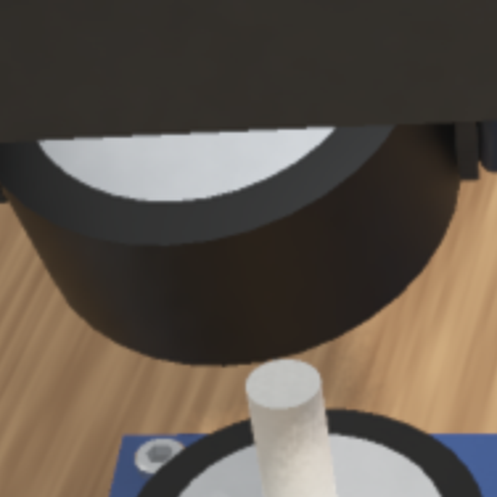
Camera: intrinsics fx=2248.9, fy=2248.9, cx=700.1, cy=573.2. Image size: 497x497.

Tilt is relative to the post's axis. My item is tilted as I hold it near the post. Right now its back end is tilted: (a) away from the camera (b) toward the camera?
b
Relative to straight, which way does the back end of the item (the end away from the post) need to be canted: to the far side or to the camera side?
Far side
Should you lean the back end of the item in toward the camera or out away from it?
away
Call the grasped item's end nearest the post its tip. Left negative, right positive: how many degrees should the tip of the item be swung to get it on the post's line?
-9°
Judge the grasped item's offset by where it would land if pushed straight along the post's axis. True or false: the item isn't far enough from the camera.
True
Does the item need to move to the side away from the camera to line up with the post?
Yes
